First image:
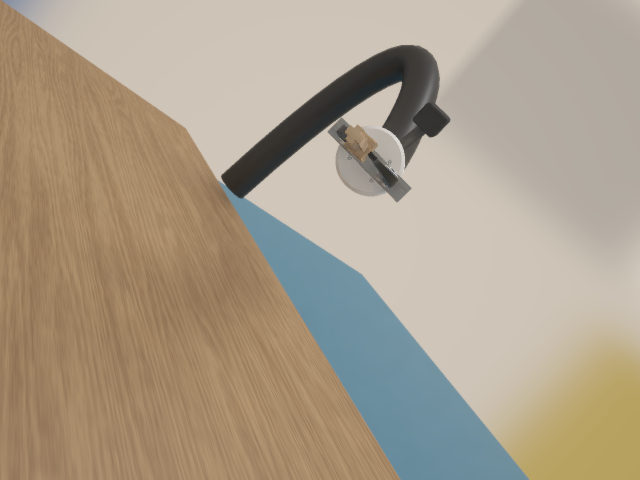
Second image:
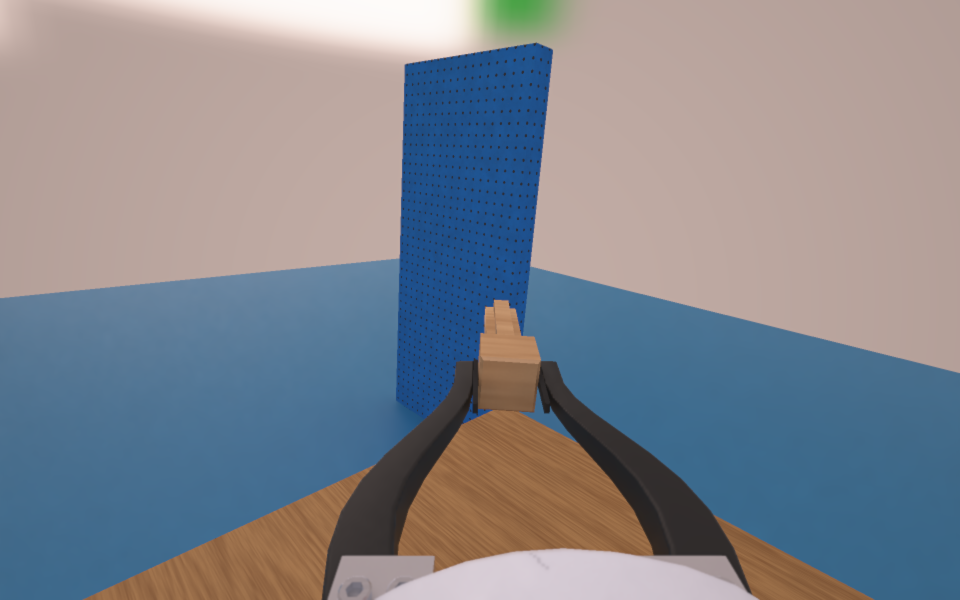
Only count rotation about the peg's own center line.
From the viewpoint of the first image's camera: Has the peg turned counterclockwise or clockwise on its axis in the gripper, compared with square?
counterclockwise
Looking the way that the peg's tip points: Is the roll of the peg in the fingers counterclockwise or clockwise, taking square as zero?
clockwise
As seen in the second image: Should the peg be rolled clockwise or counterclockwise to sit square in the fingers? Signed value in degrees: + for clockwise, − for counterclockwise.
-4
